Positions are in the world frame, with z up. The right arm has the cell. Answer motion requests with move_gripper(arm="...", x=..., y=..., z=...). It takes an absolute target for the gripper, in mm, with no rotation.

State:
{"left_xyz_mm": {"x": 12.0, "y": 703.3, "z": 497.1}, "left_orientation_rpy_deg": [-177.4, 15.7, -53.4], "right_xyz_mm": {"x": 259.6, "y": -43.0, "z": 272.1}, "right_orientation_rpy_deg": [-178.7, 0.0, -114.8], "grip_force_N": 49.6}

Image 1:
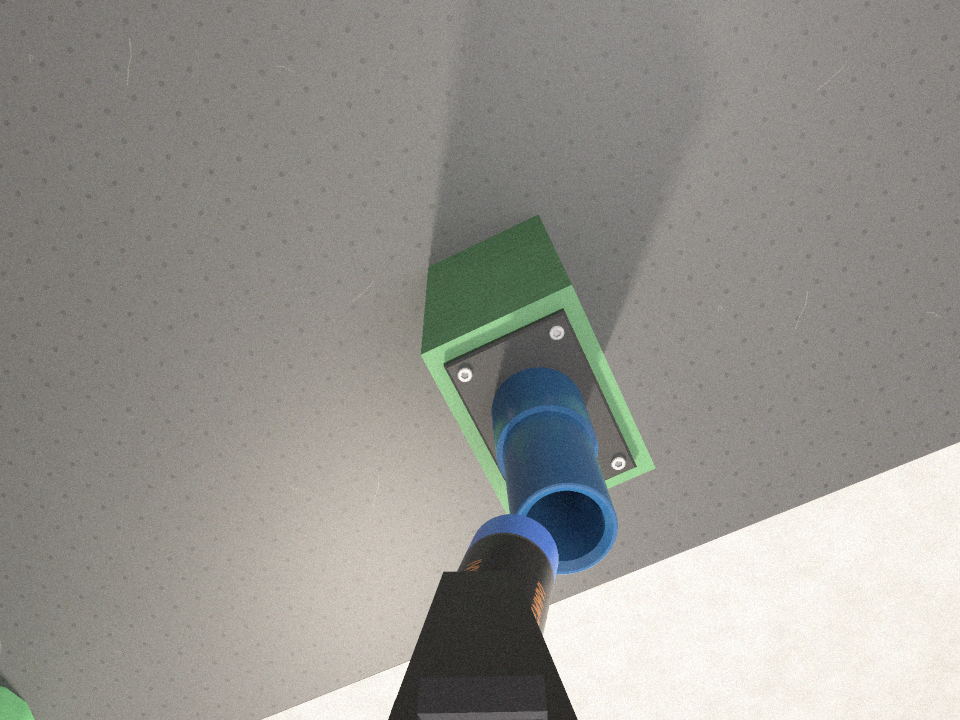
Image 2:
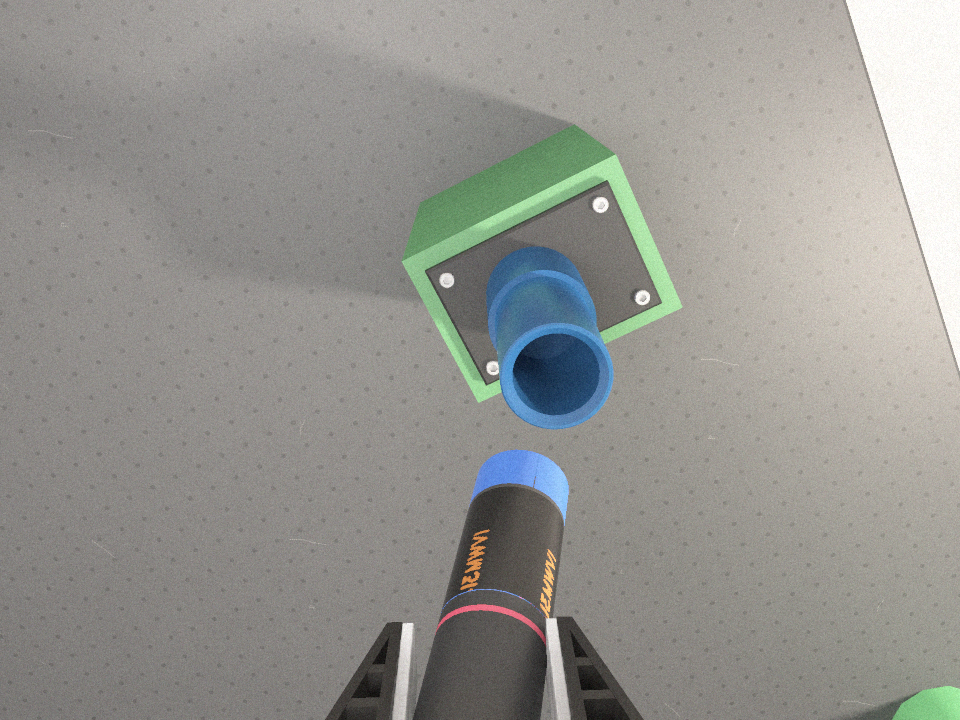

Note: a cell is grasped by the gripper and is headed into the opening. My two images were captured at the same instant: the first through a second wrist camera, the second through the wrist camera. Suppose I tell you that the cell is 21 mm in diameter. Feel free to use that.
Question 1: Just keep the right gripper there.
move_gripper(arm="right", x=259.6, y=-43.0, z=272.1)
